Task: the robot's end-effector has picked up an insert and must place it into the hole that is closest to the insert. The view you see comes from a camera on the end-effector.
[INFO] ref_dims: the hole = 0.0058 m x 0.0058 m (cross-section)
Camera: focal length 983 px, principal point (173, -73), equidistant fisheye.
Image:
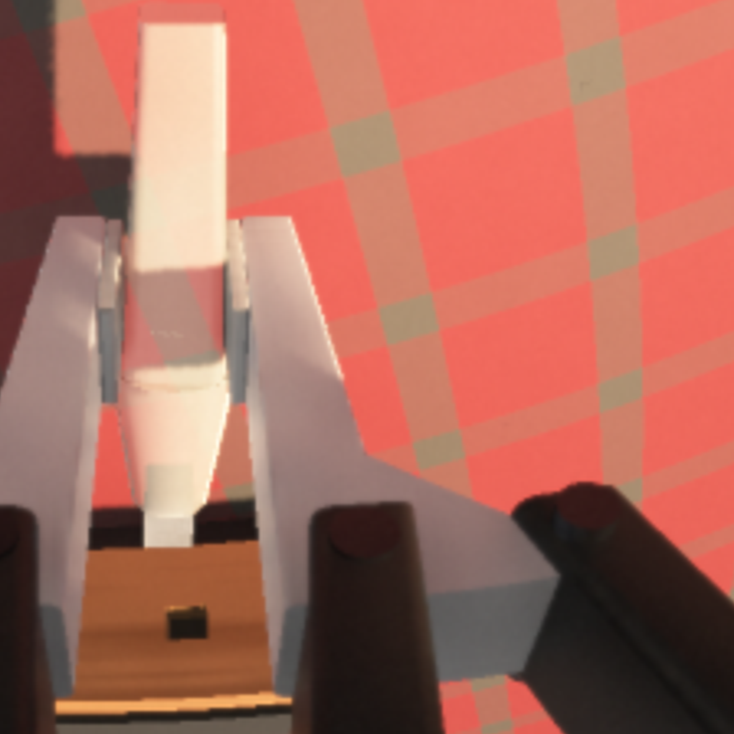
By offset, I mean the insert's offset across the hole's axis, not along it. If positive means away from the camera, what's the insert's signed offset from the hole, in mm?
-1.6 mm
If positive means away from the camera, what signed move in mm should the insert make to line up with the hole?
+1.6 mm
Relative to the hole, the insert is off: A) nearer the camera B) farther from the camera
A
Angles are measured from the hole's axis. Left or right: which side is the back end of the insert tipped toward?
Right
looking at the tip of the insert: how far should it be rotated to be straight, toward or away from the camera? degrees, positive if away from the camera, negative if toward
+3.8°
